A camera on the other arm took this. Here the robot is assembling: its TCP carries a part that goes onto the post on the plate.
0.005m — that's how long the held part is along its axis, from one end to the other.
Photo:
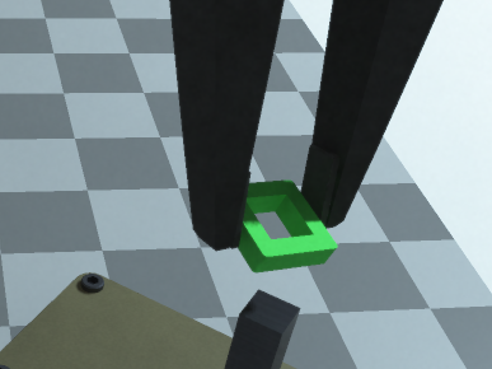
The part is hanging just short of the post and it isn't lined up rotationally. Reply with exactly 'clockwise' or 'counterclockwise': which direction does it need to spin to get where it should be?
counterclockwise
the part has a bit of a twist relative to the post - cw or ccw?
cw
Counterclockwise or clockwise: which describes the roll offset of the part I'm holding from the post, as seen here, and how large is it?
Clockwise, 33°.
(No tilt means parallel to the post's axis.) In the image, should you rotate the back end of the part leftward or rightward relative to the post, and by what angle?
Leftward, 15°
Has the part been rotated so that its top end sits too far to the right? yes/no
yes
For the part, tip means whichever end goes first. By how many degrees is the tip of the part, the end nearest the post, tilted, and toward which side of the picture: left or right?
15° to the left
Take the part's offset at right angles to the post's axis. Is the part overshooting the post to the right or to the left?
left
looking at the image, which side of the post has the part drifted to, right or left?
left
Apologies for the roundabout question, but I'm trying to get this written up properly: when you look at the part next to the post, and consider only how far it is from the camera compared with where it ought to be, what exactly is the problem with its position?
It's too far from the camera
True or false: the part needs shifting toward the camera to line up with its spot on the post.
True
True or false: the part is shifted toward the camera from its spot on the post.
False
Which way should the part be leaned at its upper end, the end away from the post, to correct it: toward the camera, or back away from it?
Back away from it
